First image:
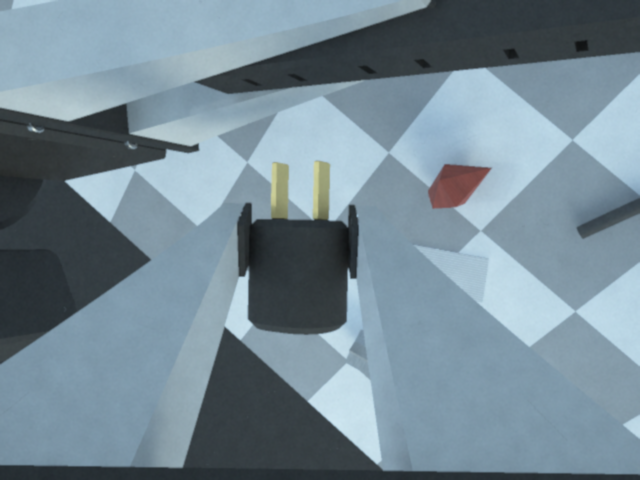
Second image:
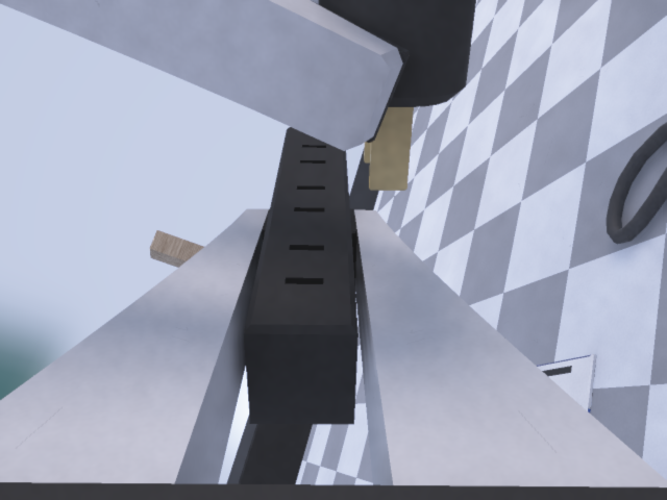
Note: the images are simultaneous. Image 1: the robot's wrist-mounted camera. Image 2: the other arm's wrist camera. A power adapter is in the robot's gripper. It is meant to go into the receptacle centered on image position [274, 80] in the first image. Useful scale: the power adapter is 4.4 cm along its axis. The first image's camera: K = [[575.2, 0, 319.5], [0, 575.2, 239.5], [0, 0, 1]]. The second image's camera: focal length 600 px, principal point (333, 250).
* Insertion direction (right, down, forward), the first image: [0.02, -1.00, -0.03]
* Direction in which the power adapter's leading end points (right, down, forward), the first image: [0.02, -1.00, -0.03]
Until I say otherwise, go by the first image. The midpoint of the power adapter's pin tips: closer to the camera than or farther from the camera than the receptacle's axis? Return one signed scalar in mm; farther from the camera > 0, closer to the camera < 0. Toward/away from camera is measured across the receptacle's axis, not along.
12
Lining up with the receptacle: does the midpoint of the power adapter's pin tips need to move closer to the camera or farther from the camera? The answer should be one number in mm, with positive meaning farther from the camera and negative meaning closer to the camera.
-12
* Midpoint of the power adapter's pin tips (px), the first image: (301, 162)
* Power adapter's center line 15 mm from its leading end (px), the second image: (389, 90)
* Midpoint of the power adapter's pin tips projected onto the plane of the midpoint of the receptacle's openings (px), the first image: (302, 92)
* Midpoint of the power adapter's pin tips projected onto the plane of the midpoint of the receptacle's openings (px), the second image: (378, 264)
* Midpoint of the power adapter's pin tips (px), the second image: (384, 175)
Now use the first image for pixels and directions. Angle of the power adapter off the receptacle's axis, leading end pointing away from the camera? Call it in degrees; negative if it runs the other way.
0
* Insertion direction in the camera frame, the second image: [-0.02, 0.88, 0.48]
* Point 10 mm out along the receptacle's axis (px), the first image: (273, 121)
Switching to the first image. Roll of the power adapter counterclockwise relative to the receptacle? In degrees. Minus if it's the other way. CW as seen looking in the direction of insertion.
1
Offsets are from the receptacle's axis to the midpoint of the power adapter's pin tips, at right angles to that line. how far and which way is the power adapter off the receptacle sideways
7 mm right
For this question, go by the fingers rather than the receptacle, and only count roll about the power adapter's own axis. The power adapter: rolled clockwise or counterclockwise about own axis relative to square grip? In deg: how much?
29° counterclockwise
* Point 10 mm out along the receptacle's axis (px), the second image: (305, 216)
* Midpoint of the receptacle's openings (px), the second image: (305, 263)
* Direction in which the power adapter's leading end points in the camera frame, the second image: [-0.02, 0.88, 0.48]
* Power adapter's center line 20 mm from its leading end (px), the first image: (299, 237)
